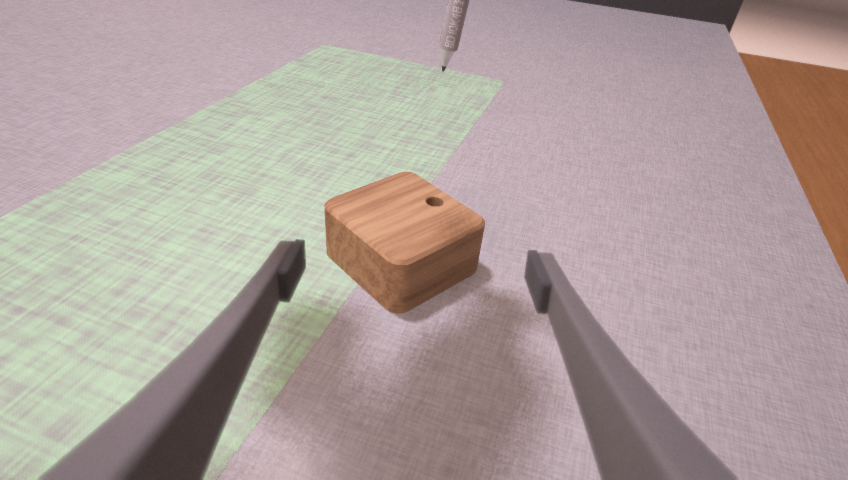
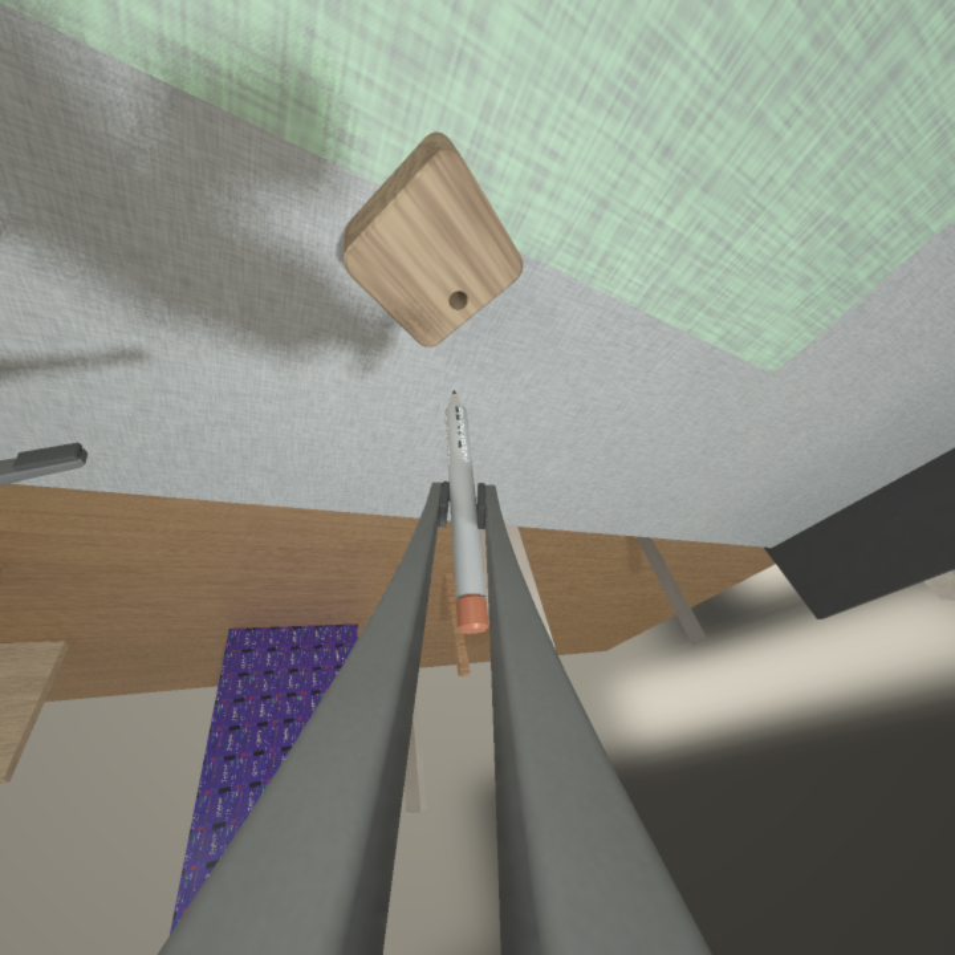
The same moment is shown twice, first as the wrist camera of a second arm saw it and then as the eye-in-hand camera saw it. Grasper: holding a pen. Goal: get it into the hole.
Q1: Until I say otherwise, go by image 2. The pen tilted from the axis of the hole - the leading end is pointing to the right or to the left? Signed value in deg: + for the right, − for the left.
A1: 7
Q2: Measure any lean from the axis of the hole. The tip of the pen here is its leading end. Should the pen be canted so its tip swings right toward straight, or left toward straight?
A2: Left
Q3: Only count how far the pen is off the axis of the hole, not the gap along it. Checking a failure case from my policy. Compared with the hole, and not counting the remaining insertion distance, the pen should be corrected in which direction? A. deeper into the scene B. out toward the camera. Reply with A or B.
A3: A
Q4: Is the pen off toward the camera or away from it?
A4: toward
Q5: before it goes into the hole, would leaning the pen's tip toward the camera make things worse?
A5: yes
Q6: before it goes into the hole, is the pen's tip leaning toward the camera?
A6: yes
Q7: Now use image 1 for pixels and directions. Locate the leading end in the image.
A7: (443, 71)
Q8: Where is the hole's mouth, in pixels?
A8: (434, 201)
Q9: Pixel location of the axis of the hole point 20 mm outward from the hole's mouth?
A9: (438, 171)
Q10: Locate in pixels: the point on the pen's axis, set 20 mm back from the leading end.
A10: (452, 28)
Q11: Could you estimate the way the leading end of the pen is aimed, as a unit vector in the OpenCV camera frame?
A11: [-0.19, 0.71, 0.68]
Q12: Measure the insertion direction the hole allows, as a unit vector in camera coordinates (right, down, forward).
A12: [-0.07, 0.79, 0.61]
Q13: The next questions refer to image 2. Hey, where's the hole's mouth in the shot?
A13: (458, 301)
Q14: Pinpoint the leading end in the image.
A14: (454, 390)
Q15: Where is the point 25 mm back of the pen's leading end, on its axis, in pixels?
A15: (458, 439)
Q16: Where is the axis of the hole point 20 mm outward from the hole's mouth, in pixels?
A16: (465, 320)
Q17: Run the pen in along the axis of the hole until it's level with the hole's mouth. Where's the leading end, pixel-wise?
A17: (429, 294)
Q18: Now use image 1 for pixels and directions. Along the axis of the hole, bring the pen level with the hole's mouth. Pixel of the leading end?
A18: (428, 216)
